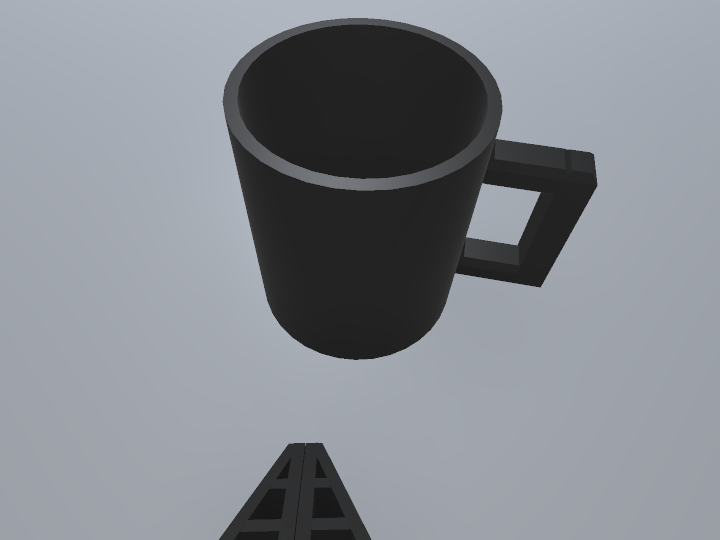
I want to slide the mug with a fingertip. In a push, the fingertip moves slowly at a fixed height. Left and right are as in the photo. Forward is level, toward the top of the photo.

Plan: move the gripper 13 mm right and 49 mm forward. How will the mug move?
It slides along with almost no turn.

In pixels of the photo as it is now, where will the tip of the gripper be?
(356, 308)

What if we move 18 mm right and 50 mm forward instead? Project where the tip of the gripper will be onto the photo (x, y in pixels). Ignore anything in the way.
(370, 305)

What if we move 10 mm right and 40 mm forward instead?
(346, 331)

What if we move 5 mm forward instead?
(307, 444)

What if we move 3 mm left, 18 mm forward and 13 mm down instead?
(303, 413)

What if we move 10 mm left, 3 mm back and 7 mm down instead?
(269, 480)
